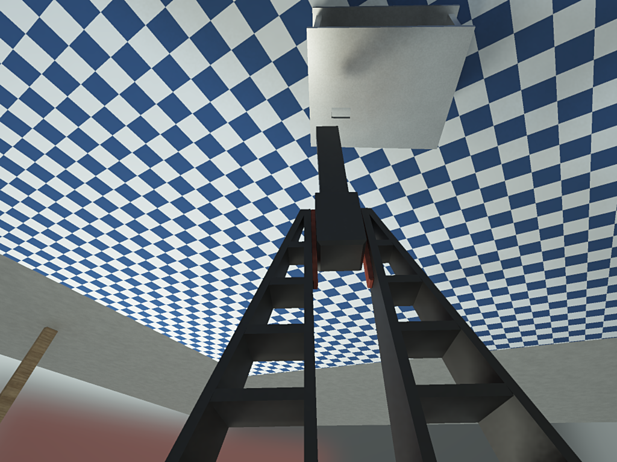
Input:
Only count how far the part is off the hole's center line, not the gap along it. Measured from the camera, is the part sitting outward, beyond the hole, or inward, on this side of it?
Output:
Inward
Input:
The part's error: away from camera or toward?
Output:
Toward the camera.
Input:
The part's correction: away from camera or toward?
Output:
Away from the camera.
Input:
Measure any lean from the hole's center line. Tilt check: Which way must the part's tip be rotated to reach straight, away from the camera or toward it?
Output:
The tip must be rotated 4° toward the camera.
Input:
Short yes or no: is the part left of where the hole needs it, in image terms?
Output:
Yes
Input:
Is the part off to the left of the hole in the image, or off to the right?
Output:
It's off to the left.
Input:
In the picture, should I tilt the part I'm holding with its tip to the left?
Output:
No
